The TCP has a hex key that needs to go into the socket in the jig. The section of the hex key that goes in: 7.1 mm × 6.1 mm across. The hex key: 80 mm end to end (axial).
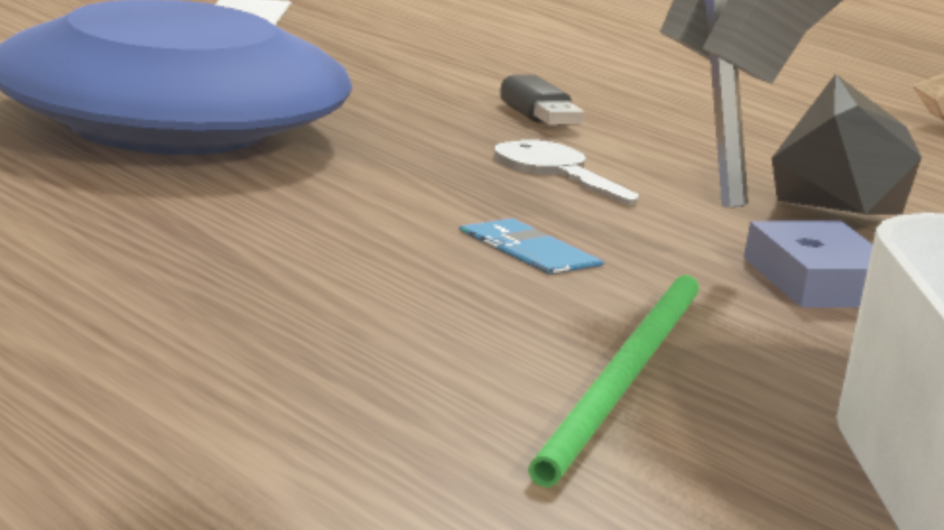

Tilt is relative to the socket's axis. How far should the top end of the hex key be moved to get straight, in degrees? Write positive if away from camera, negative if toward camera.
-7°

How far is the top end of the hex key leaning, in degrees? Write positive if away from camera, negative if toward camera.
+7°

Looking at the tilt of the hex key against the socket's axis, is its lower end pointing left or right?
right

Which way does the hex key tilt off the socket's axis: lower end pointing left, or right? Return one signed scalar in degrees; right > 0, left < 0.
14

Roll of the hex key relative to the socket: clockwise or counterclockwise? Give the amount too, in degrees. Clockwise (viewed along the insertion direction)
Hard to tell from this view: probably between 3° counterclockwise and 37° counterclockwise. I'd look again from closer, or from another side.

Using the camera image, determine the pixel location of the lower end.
(735, 206)

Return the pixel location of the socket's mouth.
(809, 242)

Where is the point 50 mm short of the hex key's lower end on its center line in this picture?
(720, 17)

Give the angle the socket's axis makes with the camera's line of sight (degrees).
73°

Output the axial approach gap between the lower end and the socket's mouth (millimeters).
7 mm
